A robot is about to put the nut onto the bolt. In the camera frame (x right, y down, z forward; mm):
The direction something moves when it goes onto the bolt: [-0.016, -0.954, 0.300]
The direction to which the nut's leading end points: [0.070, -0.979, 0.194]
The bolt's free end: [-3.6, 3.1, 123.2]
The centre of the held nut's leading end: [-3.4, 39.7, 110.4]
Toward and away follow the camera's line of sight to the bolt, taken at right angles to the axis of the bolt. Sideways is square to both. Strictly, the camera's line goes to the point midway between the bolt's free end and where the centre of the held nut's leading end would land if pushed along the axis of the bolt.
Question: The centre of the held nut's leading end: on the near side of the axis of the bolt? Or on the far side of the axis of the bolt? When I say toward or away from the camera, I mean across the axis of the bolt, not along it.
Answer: near side
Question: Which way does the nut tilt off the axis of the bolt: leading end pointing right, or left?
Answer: right
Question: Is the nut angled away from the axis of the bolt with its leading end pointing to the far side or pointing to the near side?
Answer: near side
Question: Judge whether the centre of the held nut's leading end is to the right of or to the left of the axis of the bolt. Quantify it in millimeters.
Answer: left, 0.4 mm
